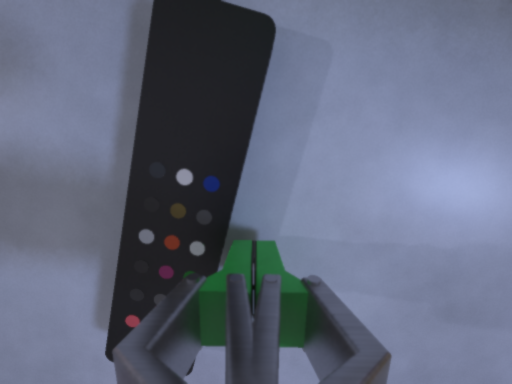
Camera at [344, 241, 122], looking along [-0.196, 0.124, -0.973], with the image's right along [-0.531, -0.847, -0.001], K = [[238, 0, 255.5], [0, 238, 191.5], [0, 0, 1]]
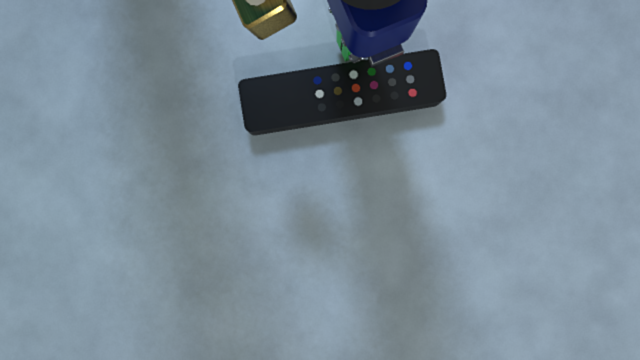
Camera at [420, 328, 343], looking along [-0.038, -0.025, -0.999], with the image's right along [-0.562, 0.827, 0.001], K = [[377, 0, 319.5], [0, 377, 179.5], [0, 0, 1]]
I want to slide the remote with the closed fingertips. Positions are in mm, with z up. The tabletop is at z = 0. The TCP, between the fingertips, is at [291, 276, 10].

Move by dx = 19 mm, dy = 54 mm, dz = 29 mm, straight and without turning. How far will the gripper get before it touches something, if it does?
About 4 mm

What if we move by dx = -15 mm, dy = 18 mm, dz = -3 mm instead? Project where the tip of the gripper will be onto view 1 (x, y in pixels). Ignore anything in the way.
[240, 294]

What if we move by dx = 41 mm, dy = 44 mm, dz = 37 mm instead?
[87, 285]

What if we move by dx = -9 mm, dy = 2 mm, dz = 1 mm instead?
[260, 276]
